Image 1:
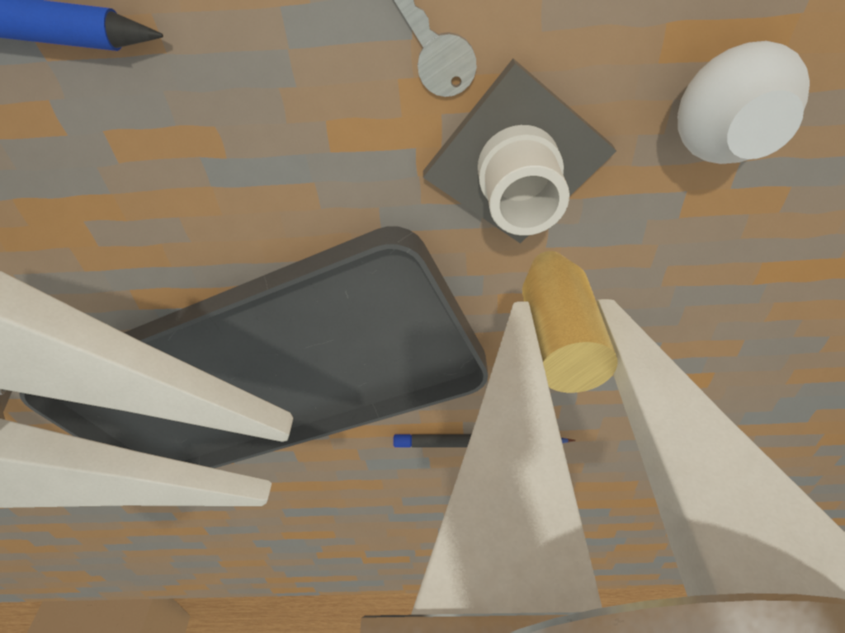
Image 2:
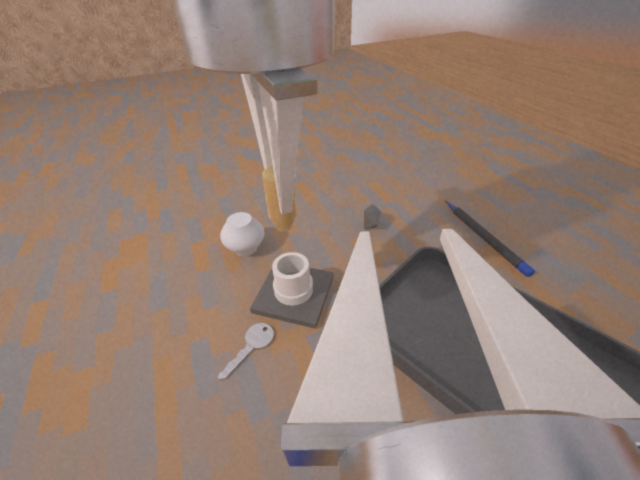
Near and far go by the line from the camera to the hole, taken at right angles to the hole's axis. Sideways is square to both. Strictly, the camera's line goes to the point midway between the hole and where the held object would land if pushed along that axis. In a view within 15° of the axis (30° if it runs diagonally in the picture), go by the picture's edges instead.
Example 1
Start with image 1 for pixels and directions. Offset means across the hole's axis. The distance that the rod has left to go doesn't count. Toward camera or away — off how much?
1.2 mm toward the camera.
